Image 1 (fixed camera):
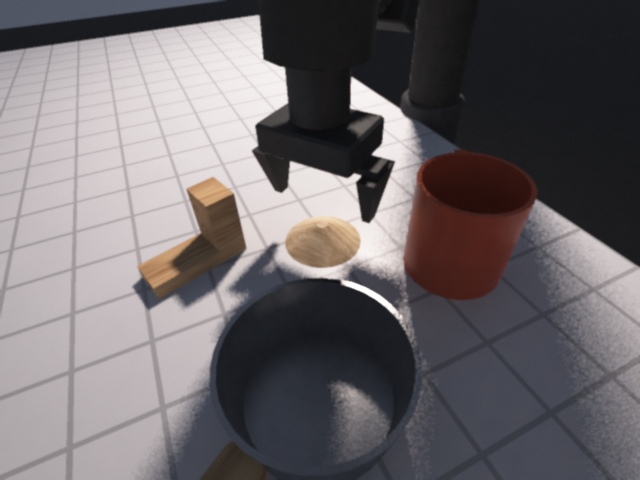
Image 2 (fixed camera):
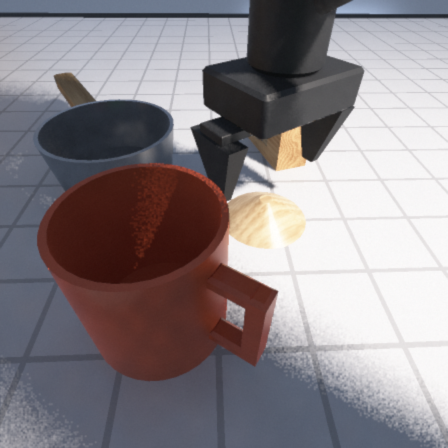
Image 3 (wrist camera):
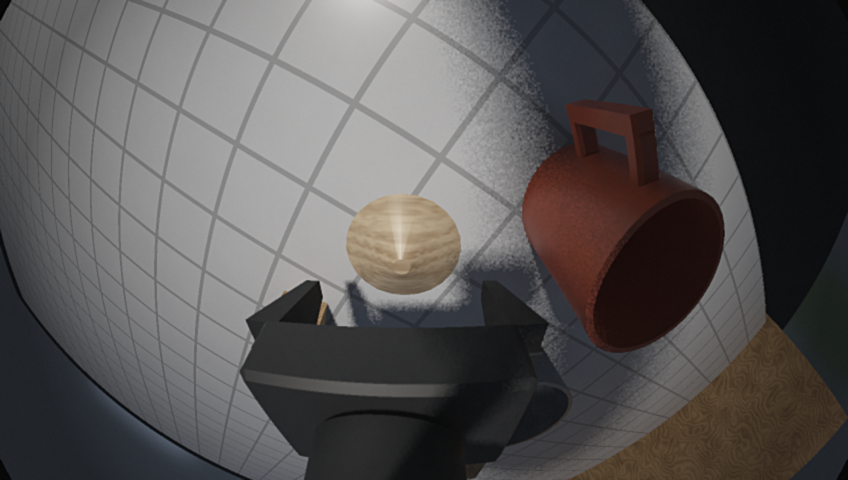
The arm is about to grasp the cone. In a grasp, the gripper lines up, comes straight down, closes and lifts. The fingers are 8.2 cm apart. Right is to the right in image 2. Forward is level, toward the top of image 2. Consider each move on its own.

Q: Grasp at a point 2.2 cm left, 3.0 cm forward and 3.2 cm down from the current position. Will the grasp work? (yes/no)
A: no

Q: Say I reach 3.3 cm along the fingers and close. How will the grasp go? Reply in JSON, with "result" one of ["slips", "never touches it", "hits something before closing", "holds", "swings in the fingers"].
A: {"result": "slips"}

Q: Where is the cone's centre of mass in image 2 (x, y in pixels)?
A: (264, 212)

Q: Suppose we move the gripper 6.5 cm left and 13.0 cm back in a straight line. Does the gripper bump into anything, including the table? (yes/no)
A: yes

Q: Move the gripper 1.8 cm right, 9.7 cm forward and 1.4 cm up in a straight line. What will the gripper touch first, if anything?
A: The stepped wooden block
